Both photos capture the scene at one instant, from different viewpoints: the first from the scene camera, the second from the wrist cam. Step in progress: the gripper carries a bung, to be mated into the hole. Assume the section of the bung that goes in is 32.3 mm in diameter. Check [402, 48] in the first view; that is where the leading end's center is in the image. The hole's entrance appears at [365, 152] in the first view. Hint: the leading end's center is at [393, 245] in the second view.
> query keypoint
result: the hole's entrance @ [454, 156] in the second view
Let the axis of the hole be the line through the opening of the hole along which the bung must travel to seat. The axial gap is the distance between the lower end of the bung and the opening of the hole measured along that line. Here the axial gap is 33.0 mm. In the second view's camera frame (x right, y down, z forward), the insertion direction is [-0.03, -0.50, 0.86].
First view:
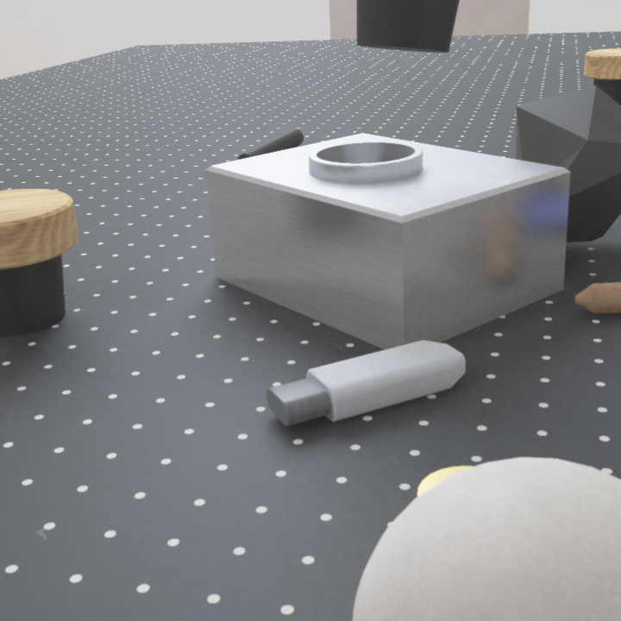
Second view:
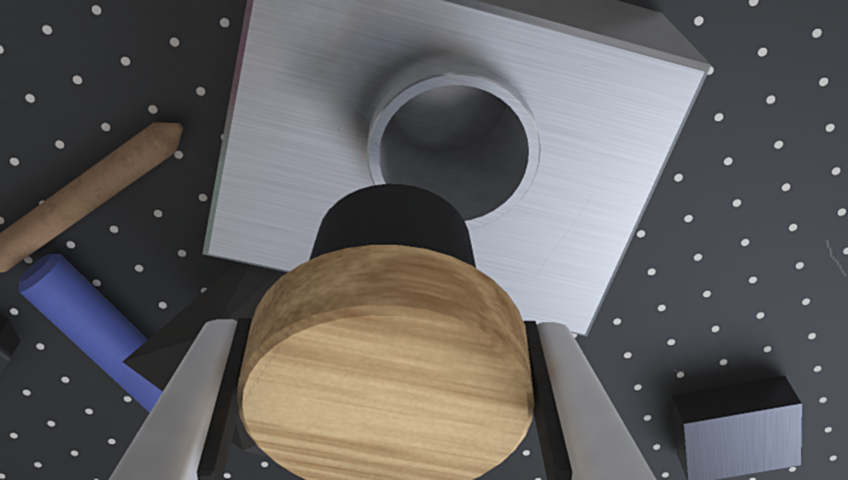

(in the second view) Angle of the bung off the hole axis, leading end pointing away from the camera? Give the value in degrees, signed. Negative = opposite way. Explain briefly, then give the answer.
Leading end at [393, 245]
30 mm back along its center line: [387, 367]
If it were straight, that would be at [393, 342]
The difference has a component of 25.9 px further from the camera
At about 5.03 px/mm, that's 25.9 / 5.03 = 5.1 mm
Its tail end leans asin(5.1 / 30) = 10° that way, so its leading end points nearer to the camera
Answer: -10
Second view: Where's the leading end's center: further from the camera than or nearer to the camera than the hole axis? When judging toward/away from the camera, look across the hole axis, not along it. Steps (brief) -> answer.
The second view: leading end at [393, 245], hole at [454, 156]
The first view: leading end at [402, 48], hole at [365, 152]
Let g be the gap along the axis, d the offset away from the second view's camera, and s the offset to the right in the second view
s ≈ -13.2 mm
In the second view it looks 14.7 mm out along the axis: 0.42 g + 0.9 d + 0.07 s = 14.7
In the first view it looks 31.2 mm out along the axis: 0.98 g + 0.18 d + 0.1 s = 31.2
Solving: g = 32.8 mm, d = 2.1 mm
Answer: Further
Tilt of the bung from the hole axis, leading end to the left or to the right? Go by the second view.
Right
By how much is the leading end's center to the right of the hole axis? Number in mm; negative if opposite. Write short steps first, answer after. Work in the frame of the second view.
Leading end at [393, 245], hole at [454, 156]
Gap along the axis ≈ 33.0 mm
Pushed straight in, it lands at [394, 168]
Its miss has a component of 60.5 px to the left
Scale that way ≈ 4.57 px/mm
Offset = 60.5 / 4.57 = 13.2 mm
Answer: -13.2
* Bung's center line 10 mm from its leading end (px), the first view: [406, 15]
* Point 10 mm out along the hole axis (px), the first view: [364, 122]
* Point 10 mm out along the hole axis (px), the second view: [456, 176]
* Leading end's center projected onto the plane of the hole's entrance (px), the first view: [403, 154]
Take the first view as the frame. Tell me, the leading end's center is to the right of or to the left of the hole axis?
Right
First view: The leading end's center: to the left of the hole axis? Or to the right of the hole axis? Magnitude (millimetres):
12.6 mm right
